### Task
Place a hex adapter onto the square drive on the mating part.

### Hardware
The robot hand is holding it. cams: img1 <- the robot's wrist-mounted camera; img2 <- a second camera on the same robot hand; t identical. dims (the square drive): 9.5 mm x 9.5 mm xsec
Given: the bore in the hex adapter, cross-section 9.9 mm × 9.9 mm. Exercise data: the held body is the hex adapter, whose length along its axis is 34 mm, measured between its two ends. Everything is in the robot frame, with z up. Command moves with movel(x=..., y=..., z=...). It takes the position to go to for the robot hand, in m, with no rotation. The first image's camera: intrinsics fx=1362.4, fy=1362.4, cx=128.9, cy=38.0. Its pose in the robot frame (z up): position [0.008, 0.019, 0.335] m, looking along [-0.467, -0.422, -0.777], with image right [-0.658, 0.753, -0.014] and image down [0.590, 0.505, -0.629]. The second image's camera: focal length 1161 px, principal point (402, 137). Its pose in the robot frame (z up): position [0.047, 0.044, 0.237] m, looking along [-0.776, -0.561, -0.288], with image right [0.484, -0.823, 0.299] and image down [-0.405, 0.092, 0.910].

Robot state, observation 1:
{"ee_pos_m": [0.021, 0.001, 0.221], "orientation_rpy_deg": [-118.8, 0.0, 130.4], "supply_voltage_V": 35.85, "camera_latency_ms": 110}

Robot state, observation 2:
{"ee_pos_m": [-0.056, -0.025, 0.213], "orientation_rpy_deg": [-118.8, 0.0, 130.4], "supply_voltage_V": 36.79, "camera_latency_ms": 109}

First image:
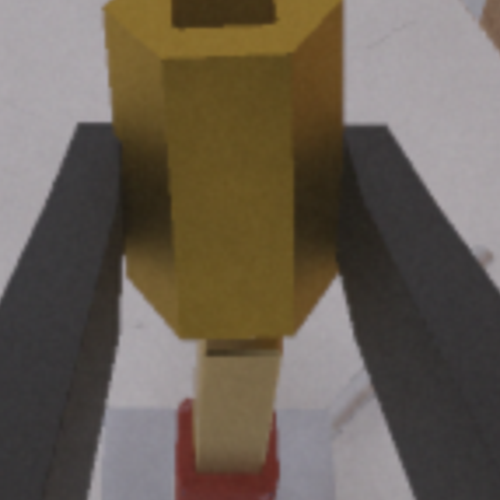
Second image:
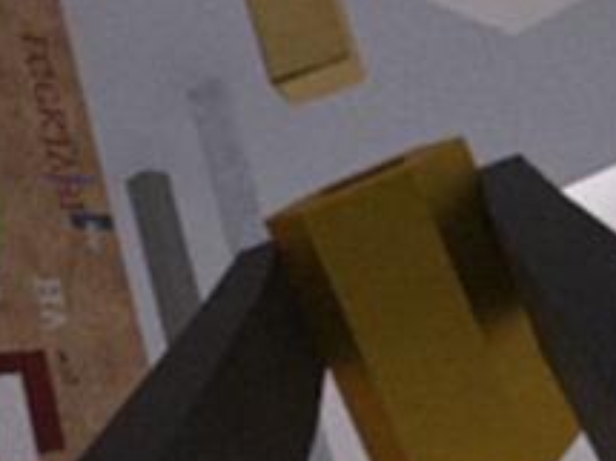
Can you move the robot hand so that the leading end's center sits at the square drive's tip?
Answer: movel(x=-0.058, y=-0.025, z=0.201)
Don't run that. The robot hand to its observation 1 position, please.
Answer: movel(x=0.021, y=0.001, z=0.221)
